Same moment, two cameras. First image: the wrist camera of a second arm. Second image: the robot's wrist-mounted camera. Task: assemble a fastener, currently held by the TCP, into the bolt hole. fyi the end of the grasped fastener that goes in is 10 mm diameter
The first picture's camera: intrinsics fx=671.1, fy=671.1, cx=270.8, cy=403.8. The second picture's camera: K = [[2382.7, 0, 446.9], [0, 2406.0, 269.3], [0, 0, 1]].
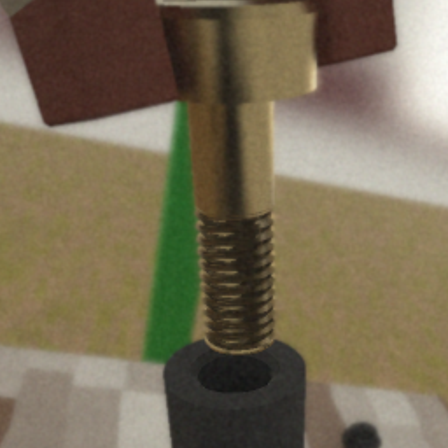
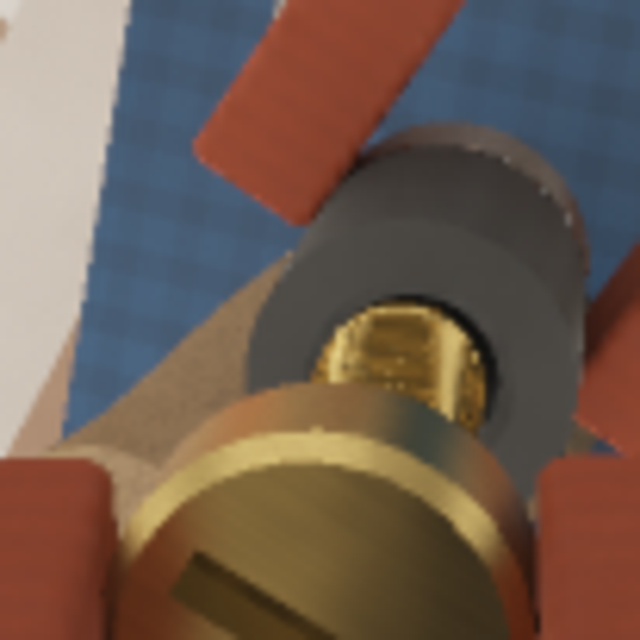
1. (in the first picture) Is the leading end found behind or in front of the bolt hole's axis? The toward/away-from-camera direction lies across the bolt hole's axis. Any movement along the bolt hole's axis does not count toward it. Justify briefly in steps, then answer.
The first picture: leading end at (240, 338), bolt hole at (234, 368)
The second picture: leading end at (402, 383), bolt hole at (410, 384)
Let g be the gap along the axis, d the offset away from the first picture's camera, and s the offset to the right in the first picture
s ≈ 0.9 mm
In the first picture it looks 4.0 mm out along the axis: 0.85 g + 0.53 d = 4.0
In the second picture it looks 0.1 mm out along the axis: 0.3 g + 0.93 d - 0.22 s = 0.1
Solving: g = 5.6 mm, d = -1.5 mm
=> In front

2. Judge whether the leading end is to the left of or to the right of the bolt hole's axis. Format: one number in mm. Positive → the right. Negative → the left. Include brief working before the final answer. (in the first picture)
Leading end at (240, 338), bolt hole at (234, 368)
Gap along the axis ≈ 5.6 mm
Pushed straight in, it lands at (241, 373)
Its miss has a component of 6.2 px to the right
Scale that way ≈ 7.04 px/mm
Offset = 6.2 / 7.04 = 0.9 mm
=> 0.9
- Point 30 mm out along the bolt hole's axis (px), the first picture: (225, 151)
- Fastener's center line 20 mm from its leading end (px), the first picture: (234, 192)
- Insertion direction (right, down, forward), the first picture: [0.01, 0.82, 0.57]
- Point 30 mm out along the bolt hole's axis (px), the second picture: (353, 561)
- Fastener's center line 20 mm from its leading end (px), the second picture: (364, 497)
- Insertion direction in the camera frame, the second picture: [0.08, -0.24, 0.97]
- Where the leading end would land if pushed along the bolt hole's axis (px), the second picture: (410, 357)
